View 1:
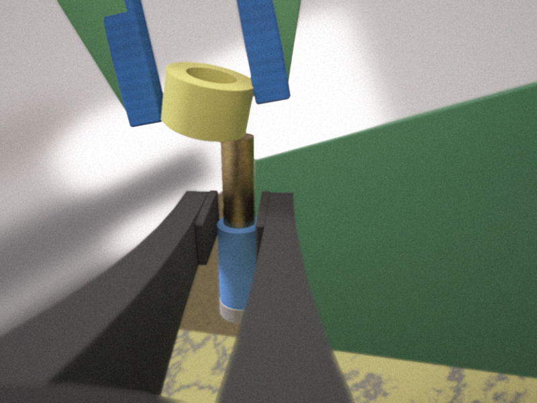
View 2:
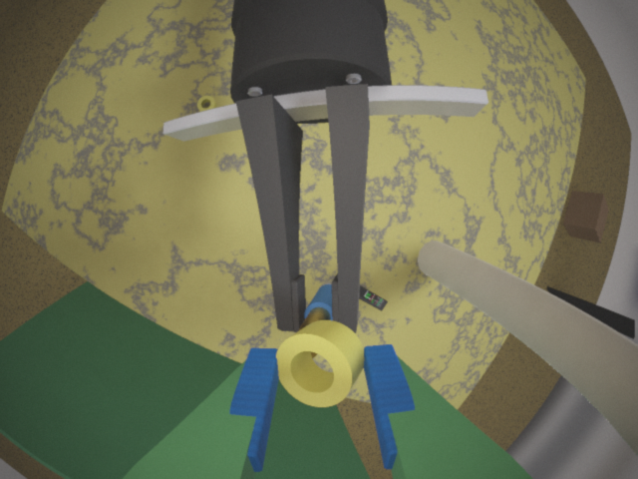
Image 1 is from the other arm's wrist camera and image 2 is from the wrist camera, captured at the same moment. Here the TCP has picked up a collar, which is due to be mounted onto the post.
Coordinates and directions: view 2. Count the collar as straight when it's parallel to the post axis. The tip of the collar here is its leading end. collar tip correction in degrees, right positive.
-14
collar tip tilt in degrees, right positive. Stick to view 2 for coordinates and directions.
14
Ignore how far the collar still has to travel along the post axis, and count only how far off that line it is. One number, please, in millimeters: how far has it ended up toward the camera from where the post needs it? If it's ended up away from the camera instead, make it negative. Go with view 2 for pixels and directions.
+3.0 mm
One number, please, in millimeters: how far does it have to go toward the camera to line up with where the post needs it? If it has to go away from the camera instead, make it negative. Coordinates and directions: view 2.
-3.0 mm
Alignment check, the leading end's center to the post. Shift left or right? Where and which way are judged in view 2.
Left
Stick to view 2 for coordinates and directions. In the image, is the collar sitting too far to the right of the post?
Yes
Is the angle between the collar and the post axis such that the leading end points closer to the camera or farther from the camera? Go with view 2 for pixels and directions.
Farther
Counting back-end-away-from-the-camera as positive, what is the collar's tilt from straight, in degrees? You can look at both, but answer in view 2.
-2 degrees
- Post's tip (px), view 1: (237, 135)
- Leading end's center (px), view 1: (204, 124)
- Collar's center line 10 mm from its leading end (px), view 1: (210, 86)
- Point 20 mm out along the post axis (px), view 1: (235, 53)
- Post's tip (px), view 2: (304, 348)
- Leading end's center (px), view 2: (329, 354)
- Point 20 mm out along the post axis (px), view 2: (285, 386)
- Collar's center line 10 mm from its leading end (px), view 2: (315, 368)
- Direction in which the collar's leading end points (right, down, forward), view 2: [0.40, -0.02, 0.92]
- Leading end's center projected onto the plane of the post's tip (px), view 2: (331, 349)
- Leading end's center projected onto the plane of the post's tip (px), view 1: (205, 135)
